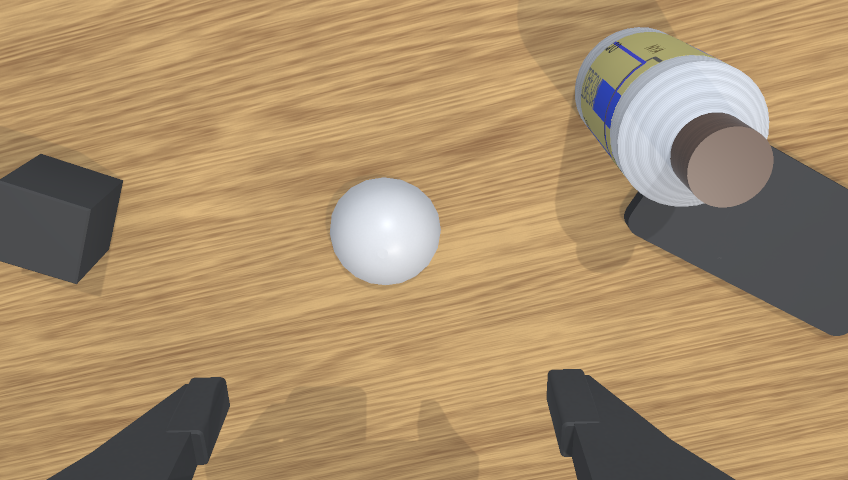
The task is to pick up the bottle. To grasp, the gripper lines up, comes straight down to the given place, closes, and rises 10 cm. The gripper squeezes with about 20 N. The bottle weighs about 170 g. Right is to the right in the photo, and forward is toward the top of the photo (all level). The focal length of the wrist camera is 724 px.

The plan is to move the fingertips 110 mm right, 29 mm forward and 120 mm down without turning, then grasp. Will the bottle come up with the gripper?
No.

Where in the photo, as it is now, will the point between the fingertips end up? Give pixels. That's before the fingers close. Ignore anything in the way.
(725, 103)

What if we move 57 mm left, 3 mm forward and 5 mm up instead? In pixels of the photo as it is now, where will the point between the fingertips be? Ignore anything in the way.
(97, 391)

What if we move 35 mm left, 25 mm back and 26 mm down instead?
(254, 407)

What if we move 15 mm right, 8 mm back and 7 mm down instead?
(457, 400)

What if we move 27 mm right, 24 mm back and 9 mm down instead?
(509, 452)

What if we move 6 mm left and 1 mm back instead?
(356, 392)

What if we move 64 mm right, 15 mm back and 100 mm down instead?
(590, 246)
